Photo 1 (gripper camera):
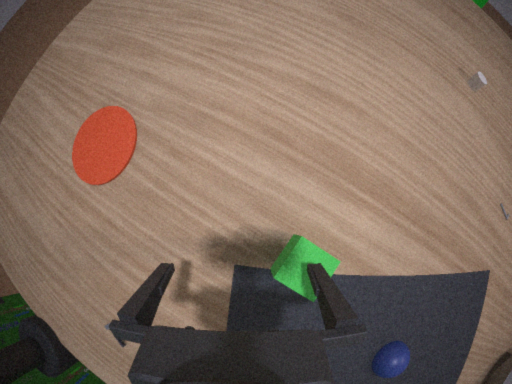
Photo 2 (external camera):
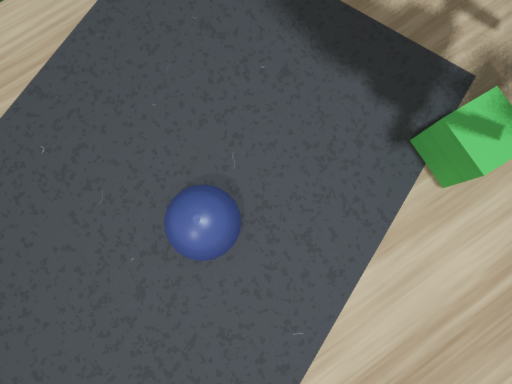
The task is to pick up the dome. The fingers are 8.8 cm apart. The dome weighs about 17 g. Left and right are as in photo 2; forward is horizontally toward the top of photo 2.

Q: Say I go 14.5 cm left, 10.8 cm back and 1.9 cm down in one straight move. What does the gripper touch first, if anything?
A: Nothing
